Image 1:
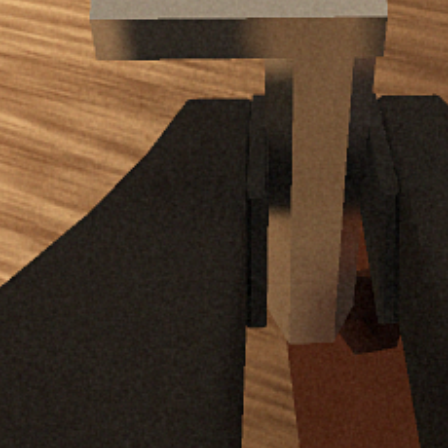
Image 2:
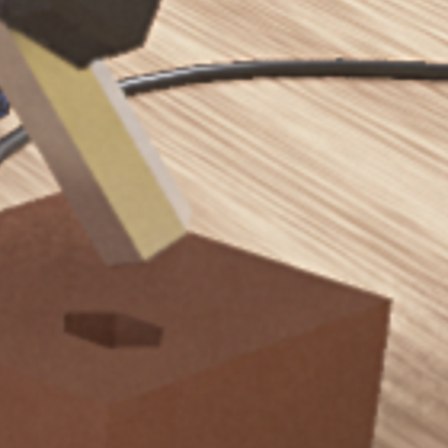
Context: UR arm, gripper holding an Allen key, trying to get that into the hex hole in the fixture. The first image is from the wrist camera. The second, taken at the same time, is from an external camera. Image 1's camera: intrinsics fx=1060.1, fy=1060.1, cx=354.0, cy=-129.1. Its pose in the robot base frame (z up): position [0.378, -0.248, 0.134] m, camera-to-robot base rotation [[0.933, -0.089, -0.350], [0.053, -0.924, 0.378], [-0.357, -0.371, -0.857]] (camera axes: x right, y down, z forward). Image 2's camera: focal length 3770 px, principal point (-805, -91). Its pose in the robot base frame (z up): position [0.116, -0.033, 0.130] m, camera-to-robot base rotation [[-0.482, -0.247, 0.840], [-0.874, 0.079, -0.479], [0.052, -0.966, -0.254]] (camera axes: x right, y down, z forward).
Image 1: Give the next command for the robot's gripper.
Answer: Tilt the Allen key's rear end 27° toward the bottom of the picture and 23° further from the camera, pivoting on its tip. Roll it 2° anticlockwise, as seen from its rear end. Shift the Allen key 3 mm nearer to the camera. Then slide it straight in.
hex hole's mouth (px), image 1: (369, 309)
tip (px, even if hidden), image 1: (310, 309)
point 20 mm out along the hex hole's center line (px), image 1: (292, 306)
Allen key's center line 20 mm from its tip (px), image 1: (314, 196)
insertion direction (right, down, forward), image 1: [0.36, 0.37, 0.86]
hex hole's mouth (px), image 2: (112, 329)
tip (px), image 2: (152, 242)
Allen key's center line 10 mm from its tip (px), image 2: (92, 142)
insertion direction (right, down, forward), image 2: [-0.05, 0.97, 0.25]
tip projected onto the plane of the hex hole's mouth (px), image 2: (139, 341)
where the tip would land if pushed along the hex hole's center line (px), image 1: (342, 310)
